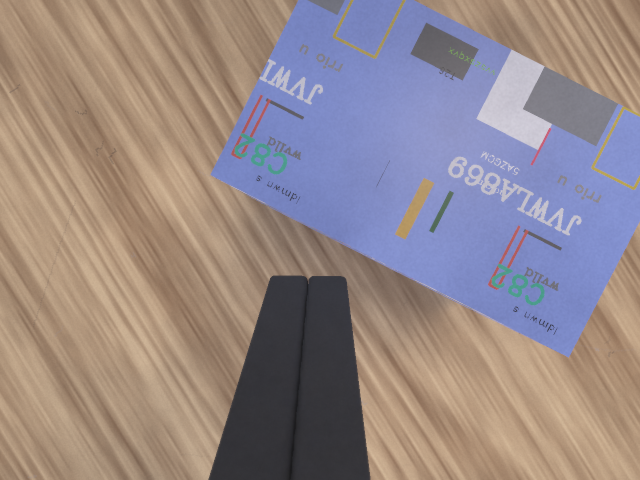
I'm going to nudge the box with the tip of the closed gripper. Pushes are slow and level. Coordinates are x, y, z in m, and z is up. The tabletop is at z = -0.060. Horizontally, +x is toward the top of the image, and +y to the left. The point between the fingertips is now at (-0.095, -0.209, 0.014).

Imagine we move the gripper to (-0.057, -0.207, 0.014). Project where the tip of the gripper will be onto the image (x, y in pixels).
(302, 161)

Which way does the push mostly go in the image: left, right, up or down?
up

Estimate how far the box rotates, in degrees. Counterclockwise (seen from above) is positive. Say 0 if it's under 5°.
-21

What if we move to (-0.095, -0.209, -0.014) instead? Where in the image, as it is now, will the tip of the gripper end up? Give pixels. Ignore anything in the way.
(311, 280)

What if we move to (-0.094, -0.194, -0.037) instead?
(279, 270)

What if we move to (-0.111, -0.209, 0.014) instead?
(308, 349)

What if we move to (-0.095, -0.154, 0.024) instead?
(98, 298)
